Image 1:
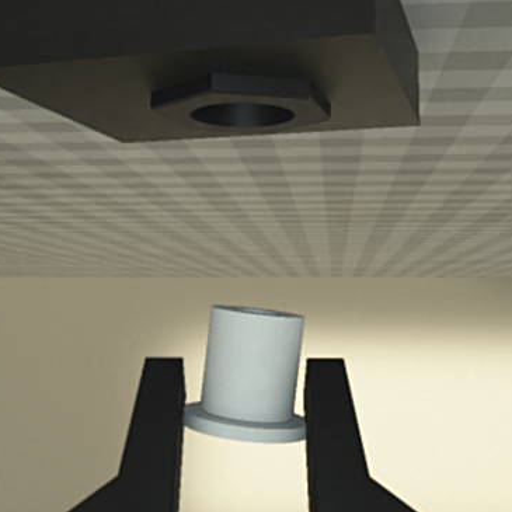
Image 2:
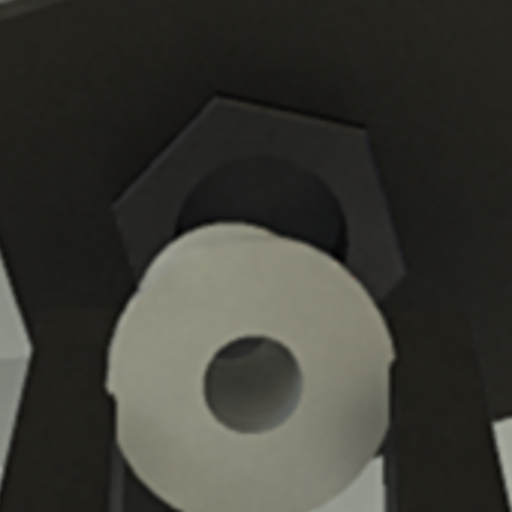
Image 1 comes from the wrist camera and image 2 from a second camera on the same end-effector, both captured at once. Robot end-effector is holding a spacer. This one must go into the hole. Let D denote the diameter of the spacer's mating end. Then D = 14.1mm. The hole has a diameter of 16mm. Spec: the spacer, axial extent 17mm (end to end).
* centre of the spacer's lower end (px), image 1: [258, 311]
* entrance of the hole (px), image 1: [242, 115]
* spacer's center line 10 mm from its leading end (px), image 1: [250, 378]
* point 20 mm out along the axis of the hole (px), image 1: [241, 247]
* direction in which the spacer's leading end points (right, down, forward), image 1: [0.12, -0.99, 0.06]
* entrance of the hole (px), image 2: [261, 241]
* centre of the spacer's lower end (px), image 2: [228, 316]
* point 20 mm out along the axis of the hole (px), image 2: [261, 313]
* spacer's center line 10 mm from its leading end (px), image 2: [241, 353]
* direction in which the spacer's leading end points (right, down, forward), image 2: [-0.12, -0.07, 0.99]
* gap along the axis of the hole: 29.3 mm
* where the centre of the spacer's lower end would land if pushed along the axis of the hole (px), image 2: [233, 209]
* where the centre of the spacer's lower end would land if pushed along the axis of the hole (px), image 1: [259, 120]

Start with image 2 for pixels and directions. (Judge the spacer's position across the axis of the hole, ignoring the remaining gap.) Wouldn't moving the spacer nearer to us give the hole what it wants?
No

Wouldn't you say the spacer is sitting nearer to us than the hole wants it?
Yes

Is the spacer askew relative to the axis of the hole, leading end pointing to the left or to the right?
left

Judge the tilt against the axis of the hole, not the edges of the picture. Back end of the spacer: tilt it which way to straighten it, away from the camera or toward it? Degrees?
Away from the camera, 4°

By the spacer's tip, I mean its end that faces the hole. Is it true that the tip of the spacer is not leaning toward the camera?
Yes

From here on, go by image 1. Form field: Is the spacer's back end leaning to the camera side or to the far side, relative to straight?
The back end leans 4° to the far side.

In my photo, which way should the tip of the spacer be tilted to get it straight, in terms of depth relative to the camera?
Away from the camera
